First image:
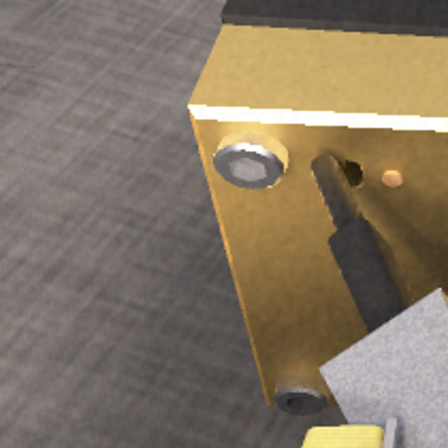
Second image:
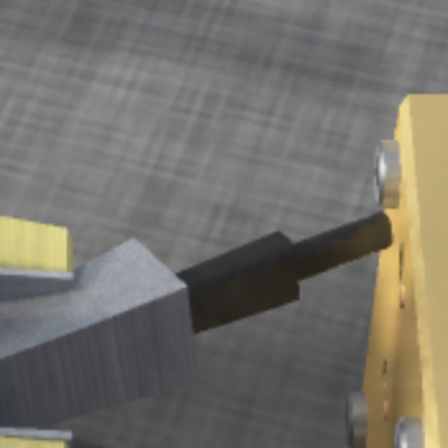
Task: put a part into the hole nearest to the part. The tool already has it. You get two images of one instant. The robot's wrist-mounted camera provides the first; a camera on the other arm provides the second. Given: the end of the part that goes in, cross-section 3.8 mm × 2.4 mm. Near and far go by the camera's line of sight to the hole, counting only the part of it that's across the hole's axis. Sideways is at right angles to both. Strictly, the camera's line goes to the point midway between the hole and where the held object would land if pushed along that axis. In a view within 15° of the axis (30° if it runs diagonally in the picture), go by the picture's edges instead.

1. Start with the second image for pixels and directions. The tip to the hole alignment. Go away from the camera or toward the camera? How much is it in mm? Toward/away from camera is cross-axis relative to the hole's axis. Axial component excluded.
away, 1.3 mm
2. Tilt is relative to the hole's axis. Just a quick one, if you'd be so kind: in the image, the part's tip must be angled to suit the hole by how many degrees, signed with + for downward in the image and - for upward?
+19°
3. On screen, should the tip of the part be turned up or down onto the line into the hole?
down
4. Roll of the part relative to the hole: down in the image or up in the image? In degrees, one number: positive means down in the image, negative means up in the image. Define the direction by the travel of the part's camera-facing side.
-22
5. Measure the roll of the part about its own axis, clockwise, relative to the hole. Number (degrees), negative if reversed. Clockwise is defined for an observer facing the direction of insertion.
-22
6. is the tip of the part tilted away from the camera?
yes
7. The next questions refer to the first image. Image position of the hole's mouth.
(349, 175)
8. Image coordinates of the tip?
(325, 167)
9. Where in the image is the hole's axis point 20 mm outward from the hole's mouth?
(301, 359)
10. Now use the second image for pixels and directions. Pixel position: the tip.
(385, 229)
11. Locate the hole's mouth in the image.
(401, 261)
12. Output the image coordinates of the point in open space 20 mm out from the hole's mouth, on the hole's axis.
(192, 261)
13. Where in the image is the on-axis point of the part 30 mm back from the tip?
(102, 334)
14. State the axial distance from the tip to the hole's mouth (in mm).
1.6 mm
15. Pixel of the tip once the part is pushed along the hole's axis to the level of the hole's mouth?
(402, 229)
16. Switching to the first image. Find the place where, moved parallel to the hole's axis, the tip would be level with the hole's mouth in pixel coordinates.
(329, 154)
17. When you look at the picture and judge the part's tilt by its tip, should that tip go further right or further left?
The tip should go further right.
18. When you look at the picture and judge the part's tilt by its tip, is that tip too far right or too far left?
The tip is too far left.
